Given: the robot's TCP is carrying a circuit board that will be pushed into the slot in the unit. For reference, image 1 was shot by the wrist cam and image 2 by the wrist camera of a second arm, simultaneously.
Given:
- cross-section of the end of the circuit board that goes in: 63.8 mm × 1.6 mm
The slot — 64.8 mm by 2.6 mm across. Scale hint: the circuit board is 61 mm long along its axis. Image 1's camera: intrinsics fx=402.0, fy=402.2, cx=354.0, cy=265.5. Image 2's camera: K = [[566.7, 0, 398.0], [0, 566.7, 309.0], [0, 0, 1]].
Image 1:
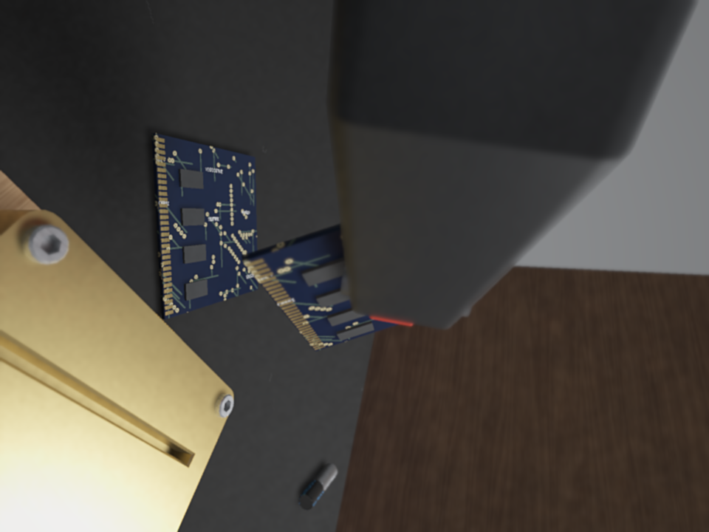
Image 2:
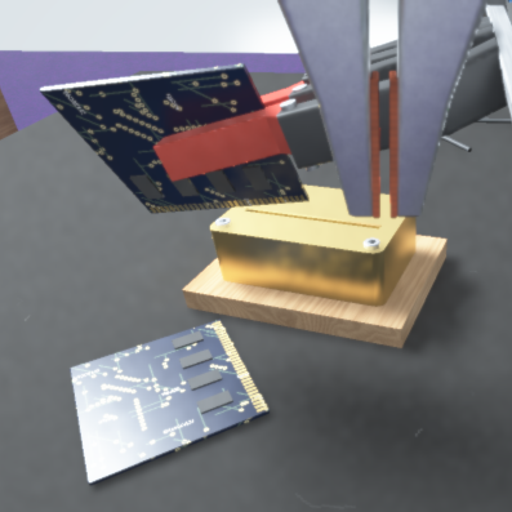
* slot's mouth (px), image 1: [114, 413]
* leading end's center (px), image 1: [286, 315]
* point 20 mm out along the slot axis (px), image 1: [191, 430]
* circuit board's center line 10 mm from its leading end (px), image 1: [321, 304]
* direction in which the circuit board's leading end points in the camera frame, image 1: [-0.95, 0.31, 0.00]
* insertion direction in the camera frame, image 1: [-0.95, -0.05, 0.32]
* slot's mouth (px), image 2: [311, 217]
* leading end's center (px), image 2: [229, 206]
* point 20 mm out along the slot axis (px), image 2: [305, 175]
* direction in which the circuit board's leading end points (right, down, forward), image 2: [0.16, 0.45, 0.88]
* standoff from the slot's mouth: 21 mm
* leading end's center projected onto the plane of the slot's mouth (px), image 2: [239, 254]
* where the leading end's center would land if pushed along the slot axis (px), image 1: [222, 308]

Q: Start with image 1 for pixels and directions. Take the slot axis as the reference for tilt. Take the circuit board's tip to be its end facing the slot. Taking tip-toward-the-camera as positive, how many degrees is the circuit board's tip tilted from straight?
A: 12 degrees

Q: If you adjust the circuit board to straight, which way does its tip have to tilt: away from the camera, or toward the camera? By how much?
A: Away from the camera, 12 degrees

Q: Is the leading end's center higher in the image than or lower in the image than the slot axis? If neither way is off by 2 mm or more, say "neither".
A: higher

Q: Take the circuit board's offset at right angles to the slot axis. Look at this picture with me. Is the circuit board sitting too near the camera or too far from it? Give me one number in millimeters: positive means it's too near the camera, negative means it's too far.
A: -28 mm

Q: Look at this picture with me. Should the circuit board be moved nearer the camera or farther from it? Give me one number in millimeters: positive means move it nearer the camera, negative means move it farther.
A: +28 mm

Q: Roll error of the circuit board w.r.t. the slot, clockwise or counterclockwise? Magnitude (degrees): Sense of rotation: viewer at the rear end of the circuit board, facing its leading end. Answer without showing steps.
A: 13° counterclockwise

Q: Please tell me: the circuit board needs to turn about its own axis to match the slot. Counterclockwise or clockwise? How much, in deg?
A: 13° clockwise

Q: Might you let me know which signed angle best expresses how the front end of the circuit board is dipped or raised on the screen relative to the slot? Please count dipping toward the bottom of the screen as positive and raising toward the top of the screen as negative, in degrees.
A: +25°

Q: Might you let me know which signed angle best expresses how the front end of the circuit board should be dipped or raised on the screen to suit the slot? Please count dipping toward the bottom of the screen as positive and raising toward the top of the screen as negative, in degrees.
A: -25°
